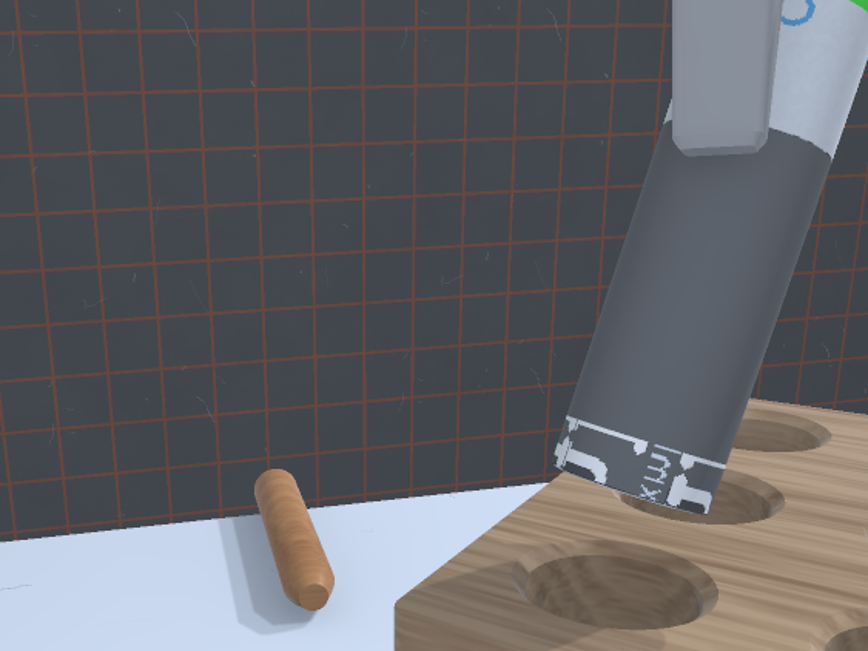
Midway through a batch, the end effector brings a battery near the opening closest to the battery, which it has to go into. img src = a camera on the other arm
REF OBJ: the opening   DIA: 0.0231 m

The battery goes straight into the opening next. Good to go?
No. Tilt the battery's back end 14° left and 17° toward the camera, pivoting on its leading end. Move the battery 0.001 m left and 0.004 m toward the camera. Then guide it straight in.
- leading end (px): (627, 489)
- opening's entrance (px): (612, 580)
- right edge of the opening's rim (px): (704, 591)
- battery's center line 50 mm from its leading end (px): (753, 119)
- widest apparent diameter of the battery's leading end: 165 px
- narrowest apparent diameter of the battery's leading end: 10 px
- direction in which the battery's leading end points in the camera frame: [-0.29, 0.95, 0.10]
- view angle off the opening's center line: 64°
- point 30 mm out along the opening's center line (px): (629, 361)
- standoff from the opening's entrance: 0.011 m
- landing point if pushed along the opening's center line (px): (621, 568)
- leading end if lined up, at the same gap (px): (618, 500)
